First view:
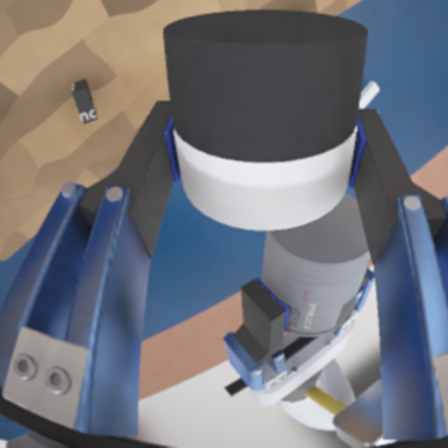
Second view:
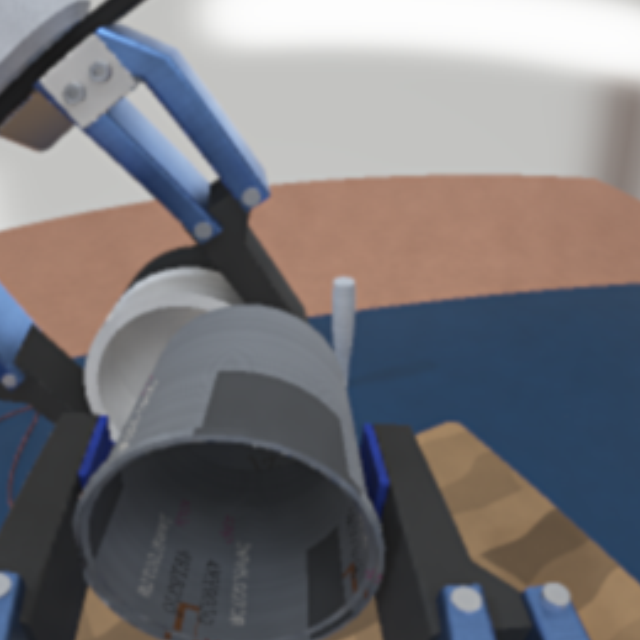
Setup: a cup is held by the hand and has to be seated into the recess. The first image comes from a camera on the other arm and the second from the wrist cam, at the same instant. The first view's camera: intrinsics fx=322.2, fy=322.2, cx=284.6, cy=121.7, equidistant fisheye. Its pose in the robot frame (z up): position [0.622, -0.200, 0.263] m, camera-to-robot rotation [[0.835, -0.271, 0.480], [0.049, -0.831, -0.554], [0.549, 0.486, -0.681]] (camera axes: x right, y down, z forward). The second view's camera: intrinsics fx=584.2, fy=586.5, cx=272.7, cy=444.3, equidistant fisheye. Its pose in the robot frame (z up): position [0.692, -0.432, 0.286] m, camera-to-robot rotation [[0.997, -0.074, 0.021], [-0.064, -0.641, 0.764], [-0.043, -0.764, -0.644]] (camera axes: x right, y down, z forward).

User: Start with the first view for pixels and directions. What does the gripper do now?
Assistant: Swing the cup's rear end 3° right, pivoting on its leading end. Move the cup 25.0 mm left and 3.7 mm to the near side. Then push it straight in.
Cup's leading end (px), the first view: (323, 221)
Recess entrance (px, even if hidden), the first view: (265, 170)
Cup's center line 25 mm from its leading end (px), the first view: (315, 257)
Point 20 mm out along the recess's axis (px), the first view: (265, 209)
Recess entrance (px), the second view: (182, 388)
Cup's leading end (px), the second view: (248, 394)
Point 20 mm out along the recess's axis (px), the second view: (174, 422)
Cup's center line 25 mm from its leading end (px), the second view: (240, 452)
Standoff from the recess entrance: 28.5 mm
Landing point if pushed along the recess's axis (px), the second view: (250, 348)
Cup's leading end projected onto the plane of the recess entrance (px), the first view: (330, 168)
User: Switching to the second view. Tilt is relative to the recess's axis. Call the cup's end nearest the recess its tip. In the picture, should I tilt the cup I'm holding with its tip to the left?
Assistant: Yes
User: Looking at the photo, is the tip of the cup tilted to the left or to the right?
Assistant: To the right.
